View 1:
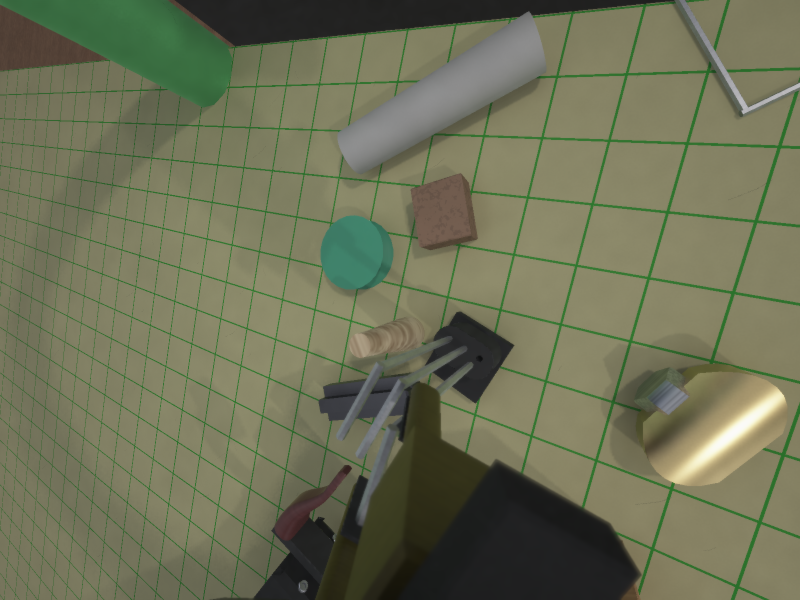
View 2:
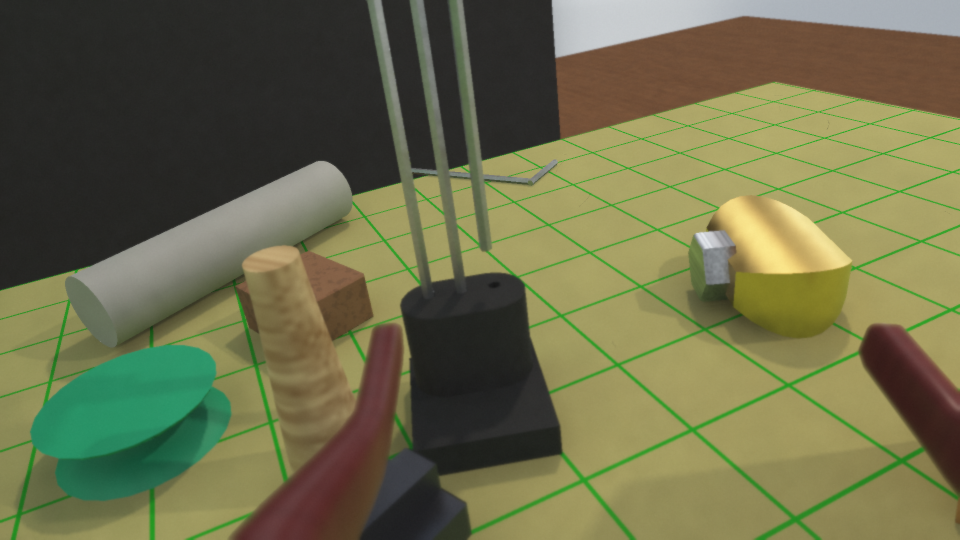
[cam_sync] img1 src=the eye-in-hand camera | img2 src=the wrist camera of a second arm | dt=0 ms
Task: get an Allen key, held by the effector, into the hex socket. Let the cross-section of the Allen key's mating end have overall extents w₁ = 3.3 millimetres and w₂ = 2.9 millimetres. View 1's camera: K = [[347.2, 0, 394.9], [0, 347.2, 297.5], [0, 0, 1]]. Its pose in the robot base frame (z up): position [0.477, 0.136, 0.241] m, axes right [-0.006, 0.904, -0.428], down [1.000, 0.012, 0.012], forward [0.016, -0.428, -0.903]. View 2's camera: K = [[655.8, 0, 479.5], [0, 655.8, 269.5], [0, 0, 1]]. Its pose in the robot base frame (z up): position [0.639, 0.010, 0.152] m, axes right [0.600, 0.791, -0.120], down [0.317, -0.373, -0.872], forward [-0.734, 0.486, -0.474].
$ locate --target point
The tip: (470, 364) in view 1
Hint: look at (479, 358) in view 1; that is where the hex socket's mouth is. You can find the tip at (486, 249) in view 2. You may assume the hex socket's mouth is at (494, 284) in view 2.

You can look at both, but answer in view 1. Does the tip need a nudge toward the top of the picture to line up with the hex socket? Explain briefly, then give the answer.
Tip at (470, 364), hex socket at (479, 358)
Gap along the axis ≈ 12.1 mm
Pushed straight in, it lands at (475, 360)
Its miss has a component of 1.9 px toward the bottom of the picture
Scale that way ≈ 1.95 px/mm
Offset = 1.9 / 1.95 = 1.0 mm
So: Yes
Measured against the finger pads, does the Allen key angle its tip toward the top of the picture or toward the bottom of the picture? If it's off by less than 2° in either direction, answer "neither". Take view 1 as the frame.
Up
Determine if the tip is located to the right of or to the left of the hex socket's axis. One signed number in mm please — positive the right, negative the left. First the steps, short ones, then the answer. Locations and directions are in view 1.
Tip at (470, 364), hex socket at (479, 358)
Gap along the axis ≈ 12.1 mm
Pushed straight in, it lands at (475, 360)
Its miss has a component of 3.6 px to the left
Scale that way ≈ 1.97 px/mm
Offset = 3.6 / 1.97 = 1.8 mm
So: -1.8
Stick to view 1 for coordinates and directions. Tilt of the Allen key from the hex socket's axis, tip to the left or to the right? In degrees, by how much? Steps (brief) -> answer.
Tip at (470, 364)
50 mm back along its center line: (434, 395)
If it were straight, that would be at (437, 391)
The difference has a component of 2.4 px to the left
At about 2.73 px/mm, that's 2.4 / 2.73 = 0.9 mm
Its rear end leans asin(0.9 / 50) = 1° that way, so its tip points to the right
So: Right, 1°
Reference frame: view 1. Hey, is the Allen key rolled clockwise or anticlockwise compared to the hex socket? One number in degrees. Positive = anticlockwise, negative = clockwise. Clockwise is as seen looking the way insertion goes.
10
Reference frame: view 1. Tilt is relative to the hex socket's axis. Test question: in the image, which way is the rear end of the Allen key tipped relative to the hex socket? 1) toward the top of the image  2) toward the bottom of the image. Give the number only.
2
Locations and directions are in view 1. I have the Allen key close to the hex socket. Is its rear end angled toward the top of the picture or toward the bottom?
Bottom
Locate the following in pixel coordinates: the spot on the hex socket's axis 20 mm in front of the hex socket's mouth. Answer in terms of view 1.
(470, 366)
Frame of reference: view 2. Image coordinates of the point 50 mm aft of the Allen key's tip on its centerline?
(461, 54)
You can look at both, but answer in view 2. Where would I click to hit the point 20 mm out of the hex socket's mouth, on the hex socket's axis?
(485, 218)
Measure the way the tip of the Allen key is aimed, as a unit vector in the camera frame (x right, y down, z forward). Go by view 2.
[0.11, 0.85, 0.51]
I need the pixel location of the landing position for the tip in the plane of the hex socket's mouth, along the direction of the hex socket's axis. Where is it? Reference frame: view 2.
(491, 288)
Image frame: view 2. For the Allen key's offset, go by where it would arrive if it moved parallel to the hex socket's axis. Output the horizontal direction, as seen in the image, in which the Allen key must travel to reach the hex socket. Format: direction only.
right
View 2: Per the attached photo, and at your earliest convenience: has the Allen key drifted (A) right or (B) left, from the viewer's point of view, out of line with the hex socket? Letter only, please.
B
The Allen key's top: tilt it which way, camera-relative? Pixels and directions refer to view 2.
Away from the camera.
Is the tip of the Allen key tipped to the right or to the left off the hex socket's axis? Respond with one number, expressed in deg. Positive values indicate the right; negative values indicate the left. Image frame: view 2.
0
